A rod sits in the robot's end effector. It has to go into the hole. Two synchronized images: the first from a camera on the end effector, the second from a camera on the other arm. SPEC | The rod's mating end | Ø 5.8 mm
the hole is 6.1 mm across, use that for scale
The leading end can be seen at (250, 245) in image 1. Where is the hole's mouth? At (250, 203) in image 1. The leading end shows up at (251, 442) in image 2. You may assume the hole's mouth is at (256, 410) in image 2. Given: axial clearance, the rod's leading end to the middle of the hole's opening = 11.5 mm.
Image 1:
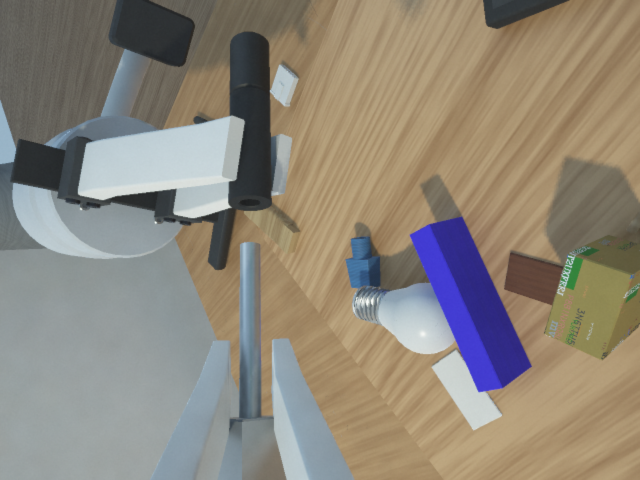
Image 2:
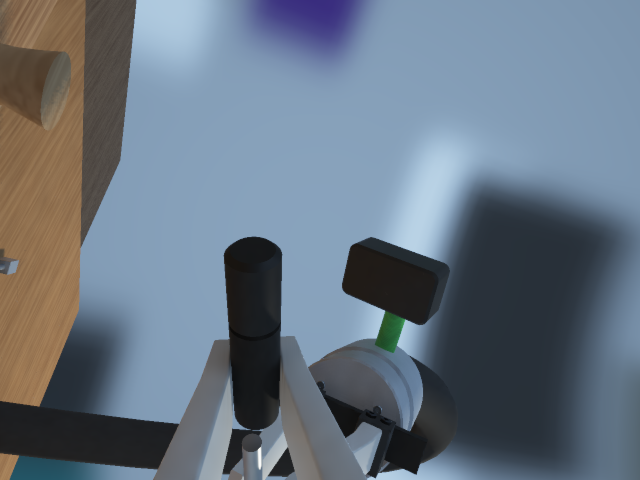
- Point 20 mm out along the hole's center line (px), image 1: (250, 271)
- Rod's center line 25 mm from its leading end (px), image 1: (250, 333)
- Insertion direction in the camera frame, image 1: [-0.04, -0.96, 0.29]
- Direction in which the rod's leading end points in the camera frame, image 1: [-0.04, -0.96, 0.29]
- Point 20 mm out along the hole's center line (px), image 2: (257, 450)
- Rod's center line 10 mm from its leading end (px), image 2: (252, 461)
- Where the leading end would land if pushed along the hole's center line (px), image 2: (251, 418)
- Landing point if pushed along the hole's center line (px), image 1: (250, 207)
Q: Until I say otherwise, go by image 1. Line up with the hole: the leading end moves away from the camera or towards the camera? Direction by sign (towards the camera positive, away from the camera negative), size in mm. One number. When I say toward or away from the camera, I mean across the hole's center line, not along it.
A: 3.0
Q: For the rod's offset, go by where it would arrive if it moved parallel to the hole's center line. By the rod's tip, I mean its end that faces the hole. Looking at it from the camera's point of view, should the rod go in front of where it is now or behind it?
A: front
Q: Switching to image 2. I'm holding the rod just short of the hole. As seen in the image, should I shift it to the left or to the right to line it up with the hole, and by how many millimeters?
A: To the right, 1.7 mm
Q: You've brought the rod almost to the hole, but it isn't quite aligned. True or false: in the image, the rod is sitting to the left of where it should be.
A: True
